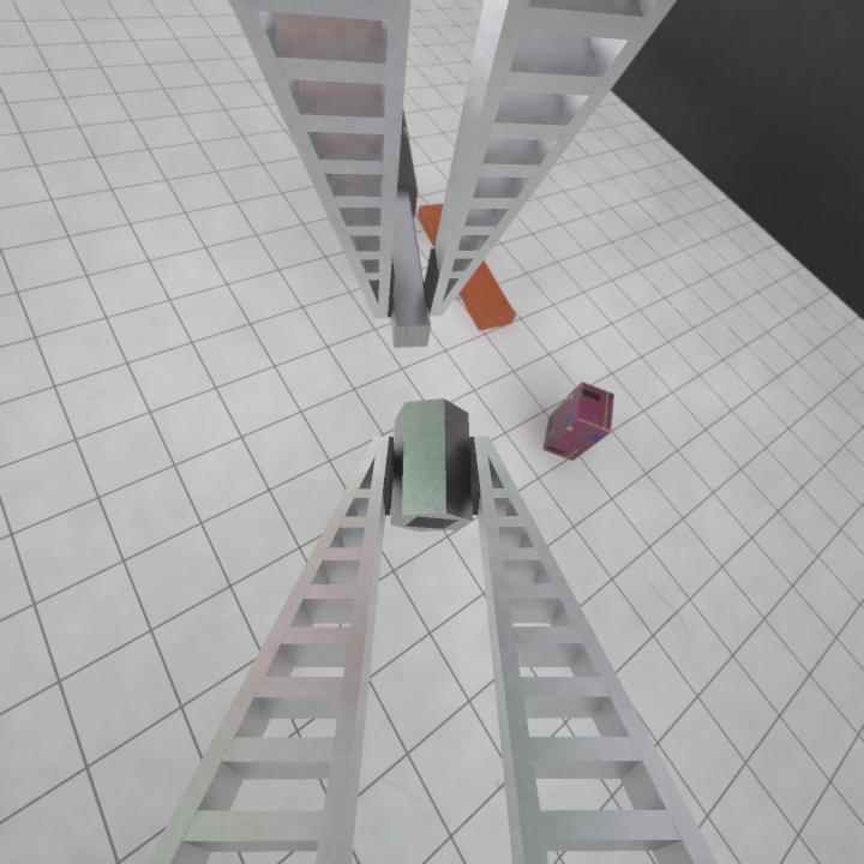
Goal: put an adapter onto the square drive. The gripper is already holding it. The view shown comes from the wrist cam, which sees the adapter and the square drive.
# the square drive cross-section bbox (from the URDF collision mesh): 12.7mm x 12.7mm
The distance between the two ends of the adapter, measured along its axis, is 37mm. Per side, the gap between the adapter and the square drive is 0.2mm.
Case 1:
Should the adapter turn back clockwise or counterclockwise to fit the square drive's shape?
counterclockwise
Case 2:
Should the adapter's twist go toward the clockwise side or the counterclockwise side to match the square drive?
counterclockwise
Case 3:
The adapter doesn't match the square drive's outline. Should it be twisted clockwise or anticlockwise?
anticlockwise
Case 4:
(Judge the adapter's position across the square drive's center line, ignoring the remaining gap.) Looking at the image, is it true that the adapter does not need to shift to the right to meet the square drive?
Yes
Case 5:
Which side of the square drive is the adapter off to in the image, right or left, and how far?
Right, 2.7 mm
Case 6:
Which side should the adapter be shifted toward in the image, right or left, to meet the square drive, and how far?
Left, 2.7 mm
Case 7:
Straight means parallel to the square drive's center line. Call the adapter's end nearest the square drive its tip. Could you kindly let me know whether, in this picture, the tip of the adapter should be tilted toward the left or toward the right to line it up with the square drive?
The tip should be tilted toward the left.
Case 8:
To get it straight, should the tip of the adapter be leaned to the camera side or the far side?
Lean it 3° to the camera side.
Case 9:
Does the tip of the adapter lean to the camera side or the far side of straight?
It leans to the far side, by 3°.
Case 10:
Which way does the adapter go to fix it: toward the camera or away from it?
Toward the camera, 5.3 mm.
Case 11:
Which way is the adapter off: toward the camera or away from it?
Away from the camera, 5.3 mm.
